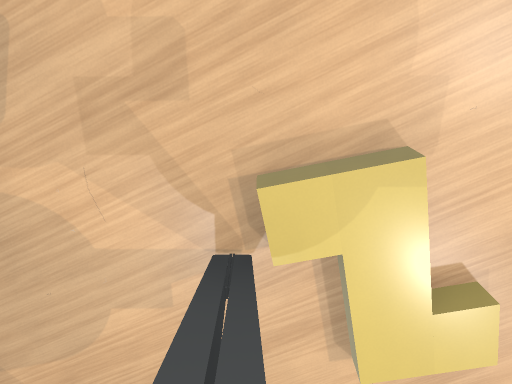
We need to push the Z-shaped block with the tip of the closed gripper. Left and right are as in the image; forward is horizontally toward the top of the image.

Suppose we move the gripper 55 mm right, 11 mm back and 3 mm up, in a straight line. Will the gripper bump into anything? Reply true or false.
true

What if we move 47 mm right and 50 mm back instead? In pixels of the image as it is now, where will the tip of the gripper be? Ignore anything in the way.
(344, 360)
